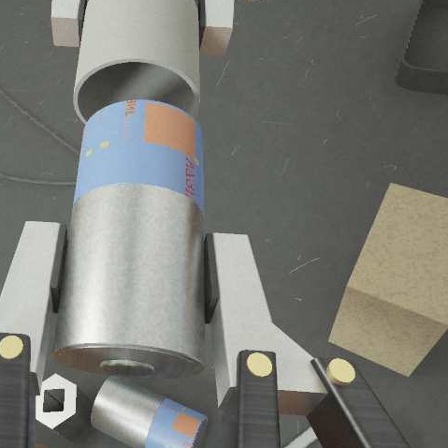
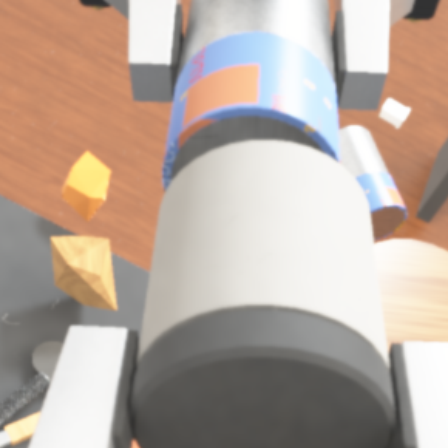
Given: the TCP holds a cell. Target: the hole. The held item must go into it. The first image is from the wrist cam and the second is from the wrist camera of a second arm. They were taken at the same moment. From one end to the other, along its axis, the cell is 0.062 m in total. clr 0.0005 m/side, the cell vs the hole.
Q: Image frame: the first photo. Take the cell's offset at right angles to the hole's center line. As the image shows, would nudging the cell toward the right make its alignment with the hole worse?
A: Yes
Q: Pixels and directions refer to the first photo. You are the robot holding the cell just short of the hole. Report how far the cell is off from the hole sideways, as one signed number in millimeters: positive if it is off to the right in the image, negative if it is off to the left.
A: +2.4 mm
